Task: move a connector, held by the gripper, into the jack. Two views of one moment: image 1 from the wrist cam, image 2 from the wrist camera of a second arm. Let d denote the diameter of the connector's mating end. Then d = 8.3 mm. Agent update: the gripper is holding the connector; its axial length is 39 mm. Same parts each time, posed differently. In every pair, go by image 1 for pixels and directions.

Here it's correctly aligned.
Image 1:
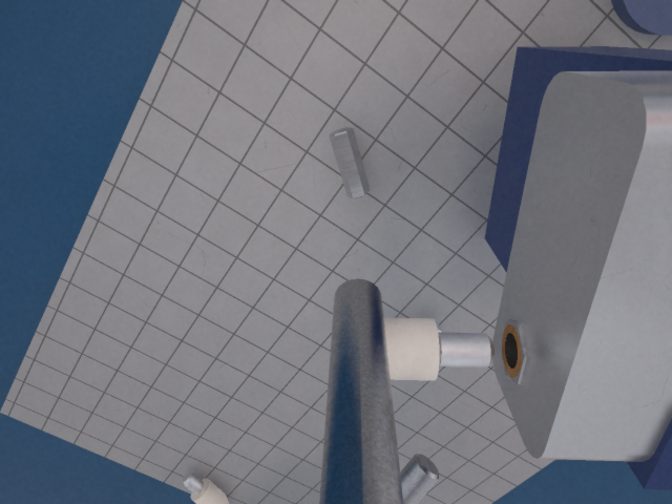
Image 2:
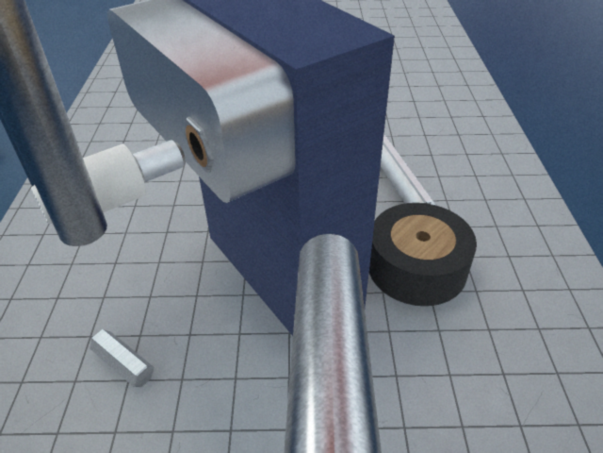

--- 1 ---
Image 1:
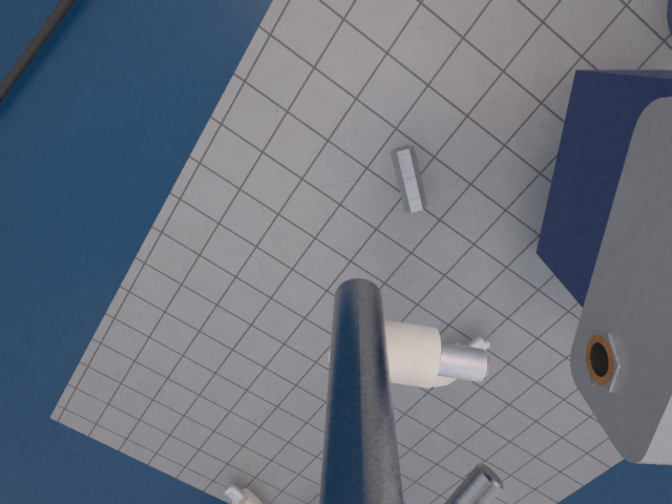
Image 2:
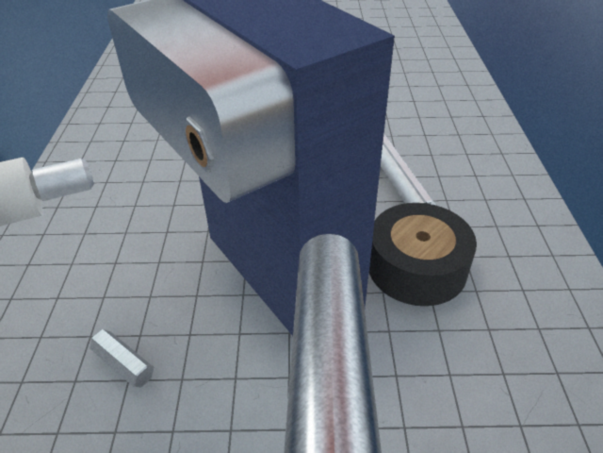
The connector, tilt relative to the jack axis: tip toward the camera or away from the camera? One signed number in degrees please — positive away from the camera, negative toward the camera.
+7.8

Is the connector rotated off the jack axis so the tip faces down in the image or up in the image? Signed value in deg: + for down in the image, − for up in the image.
+6.8

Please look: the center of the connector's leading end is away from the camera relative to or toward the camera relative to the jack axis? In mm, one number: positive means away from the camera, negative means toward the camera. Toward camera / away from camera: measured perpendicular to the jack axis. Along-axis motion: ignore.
-3
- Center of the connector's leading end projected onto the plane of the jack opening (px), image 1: (607, 370)
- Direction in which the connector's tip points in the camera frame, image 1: [0.98, 0.17, 0.05]
